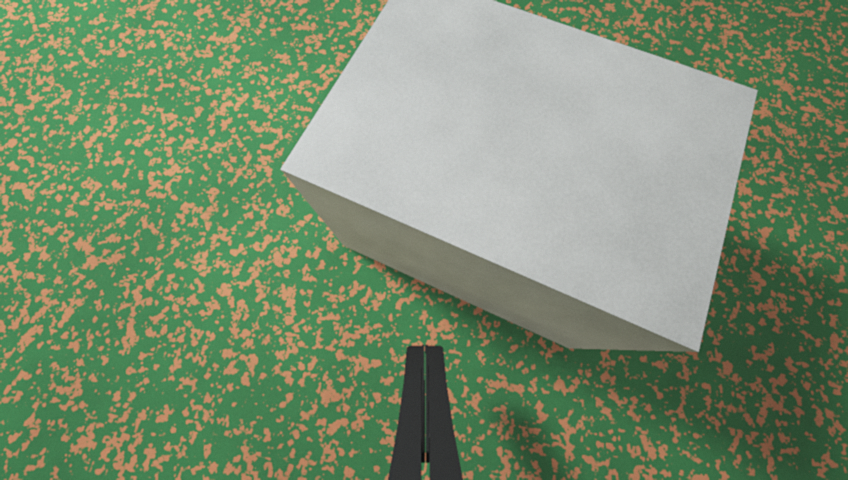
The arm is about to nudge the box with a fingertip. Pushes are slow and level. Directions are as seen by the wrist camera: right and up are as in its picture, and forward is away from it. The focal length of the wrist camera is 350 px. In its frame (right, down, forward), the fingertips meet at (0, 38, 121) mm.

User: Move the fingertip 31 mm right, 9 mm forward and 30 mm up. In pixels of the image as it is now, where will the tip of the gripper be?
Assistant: (508, 261)

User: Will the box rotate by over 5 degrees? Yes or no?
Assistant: Yes

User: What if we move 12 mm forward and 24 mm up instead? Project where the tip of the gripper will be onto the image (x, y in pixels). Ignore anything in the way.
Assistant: (424, 275)

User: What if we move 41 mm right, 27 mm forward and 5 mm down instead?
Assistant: (521, 342)

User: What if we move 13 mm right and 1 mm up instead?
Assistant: (463, 345)

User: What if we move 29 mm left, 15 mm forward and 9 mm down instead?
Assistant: (350, 360)

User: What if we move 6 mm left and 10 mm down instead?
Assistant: (408, 377)
